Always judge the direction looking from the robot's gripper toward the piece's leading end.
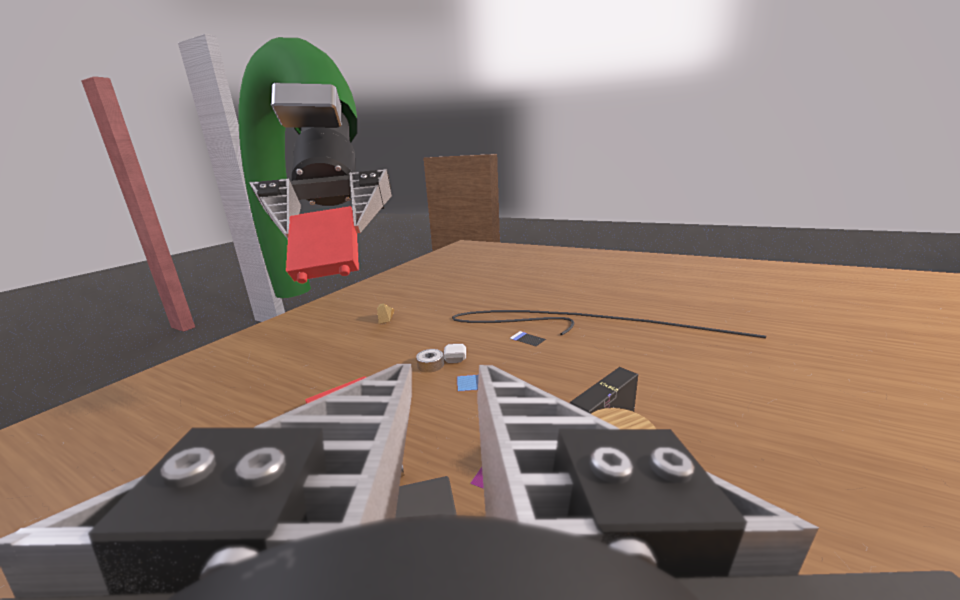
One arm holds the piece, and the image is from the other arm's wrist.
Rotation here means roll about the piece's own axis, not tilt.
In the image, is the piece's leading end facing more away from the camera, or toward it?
toward

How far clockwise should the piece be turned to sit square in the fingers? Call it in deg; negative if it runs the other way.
-4
